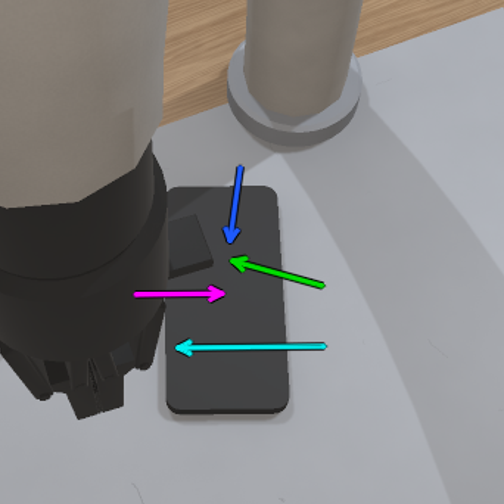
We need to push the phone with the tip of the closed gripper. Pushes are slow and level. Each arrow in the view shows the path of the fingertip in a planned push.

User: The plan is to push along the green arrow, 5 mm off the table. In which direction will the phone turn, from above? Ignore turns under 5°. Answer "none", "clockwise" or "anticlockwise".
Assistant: anticlockwise
